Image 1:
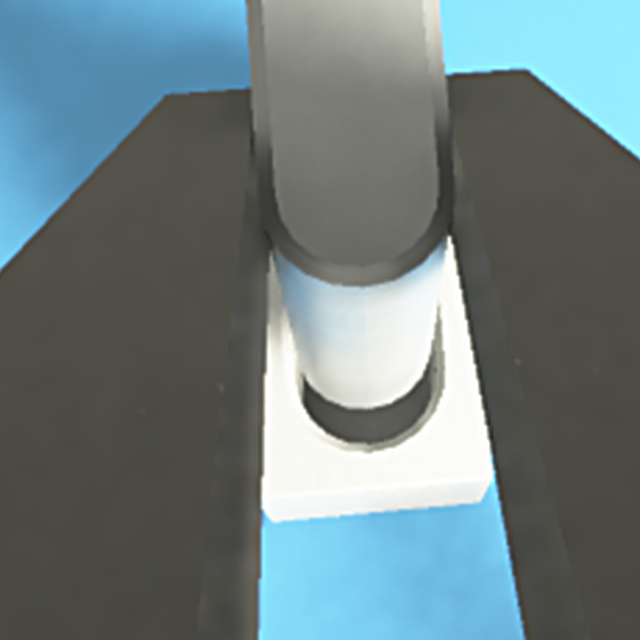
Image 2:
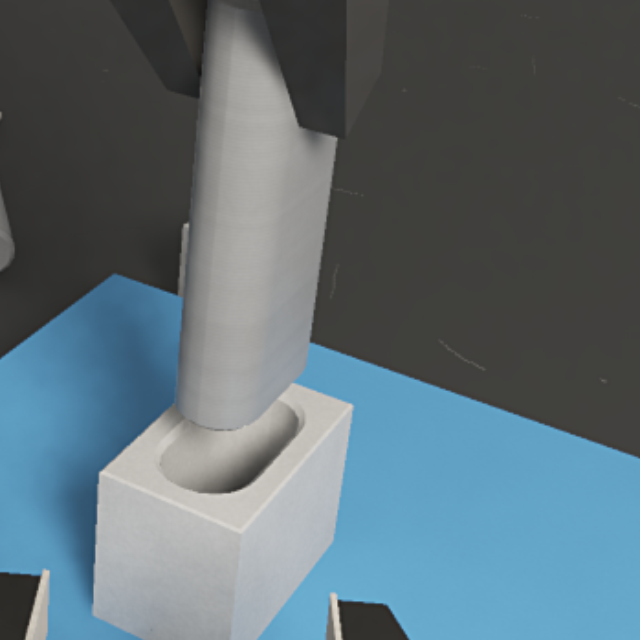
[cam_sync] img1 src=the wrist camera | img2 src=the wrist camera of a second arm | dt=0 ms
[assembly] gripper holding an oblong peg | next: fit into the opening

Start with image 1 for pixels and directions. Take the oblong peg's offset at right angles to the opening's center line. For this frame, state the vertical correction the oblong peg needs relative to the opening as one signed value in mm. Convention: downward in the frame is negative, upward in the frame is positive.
-1.7 mm

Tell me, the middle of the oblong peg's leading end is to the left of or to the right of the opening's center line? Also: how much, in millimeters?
Left, 0.2 mm

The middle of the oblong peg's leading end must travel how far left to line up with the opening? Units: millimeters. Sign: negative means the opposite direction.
-0.2

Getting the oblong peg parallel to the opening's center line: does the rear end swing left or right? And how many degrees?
Left, 1°

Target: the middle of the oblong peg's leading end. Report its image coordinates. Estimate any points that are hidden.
[357, 271]

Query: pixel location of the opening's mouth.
[360, 303]

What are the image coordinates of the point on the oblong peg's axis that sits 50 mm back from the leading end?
[351, 146]

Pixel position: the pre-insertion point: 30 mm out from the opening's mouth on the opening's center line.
[354, 243]

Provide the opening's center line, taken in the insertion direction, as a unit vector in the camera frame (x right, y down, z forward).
[-0.07, 0.25, 0.97]

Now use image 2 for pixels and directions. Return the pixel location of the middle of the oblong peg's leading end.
[241, 386]

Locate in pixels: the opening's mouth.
[231, 435]

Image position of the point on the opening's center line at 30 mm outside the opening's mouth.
[248, 271]

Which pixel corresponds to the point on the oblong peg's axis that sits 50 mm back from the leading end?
[273, 89]

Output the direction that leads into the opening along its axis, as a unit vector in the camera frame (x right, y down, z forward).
[-0.04, 0.87, 0.48]

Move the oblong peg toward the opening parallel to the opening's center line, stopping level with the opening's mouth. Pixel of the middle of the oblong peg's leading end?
[236, 430]

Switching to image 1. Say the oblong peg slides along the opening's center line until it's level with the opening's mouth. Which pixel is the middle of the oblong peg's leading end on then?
[358, 287]
